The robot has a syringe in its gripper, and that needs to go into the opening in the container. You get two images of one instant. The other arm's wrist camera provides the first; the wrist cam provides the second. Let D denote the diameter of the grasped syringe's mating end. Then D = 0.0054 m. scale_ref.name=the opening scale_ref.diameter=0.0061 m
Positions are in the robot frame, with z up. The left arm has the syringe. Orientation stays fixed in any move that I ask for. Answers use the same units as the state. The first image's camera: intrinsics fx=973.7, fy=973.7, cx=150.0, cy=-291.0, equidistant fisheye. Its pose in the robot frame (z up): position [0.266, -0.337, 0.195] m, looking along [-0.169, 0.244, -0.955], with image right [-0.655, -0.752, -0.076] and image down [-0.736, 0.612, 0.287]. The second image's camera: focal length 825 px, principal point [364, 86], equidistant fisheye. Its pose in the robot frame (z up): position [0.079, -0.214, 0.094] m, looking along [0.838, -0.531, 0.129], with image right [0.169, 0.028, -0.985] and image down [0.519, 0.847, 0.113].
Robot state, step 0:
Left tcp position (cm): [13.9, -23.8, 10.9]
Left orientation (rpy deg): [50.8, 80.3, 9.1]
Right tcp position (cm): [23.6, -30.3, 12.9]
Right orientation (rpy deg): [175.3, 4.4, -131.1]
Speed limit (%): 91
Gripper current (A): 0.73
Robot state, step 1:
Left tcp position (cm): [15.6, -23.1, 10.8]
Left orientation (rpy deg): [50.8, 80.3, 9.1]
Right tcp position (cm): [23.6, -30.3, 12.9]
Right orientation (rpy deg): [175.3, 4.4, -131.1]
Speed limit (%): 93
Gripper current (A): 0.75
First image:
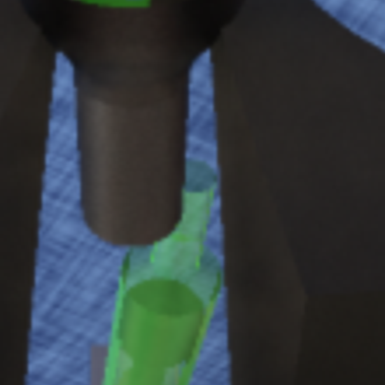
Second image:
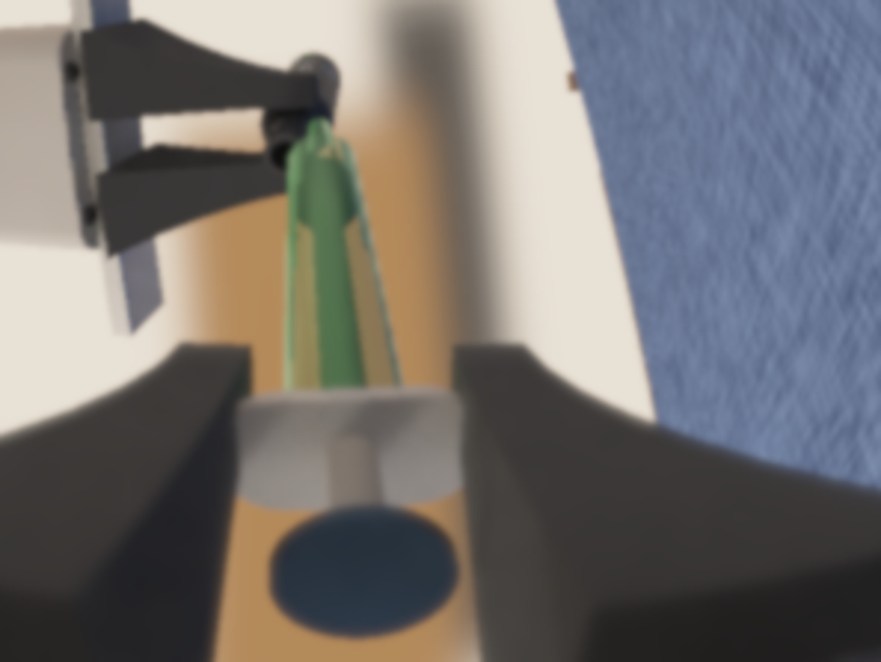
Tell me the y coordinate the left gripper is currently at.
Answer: -23.1
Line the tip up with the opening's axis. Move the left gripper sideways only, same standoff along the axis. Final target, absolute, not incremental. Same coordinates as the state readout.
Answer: [15.9, -22.6, 11.6]
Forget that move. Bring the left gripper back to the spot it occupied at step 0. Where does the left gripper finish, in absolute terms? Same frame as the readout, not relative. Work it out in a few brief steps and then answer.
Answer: Now at [15.6, -23.1, 10.8]
Move by [-1.7, -0.7, 0.1]
x: 15.6 - 1.7 = 13.9
y: -23.1 - 0.7 = -23.8
z: 10.8 + 0.1 = 10.9
Answer: [13.9, -23.8, 10.9]
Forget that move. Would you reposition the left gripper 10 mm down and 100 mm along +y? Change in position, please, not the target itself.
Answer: [0.0, 10.0, -1.0]
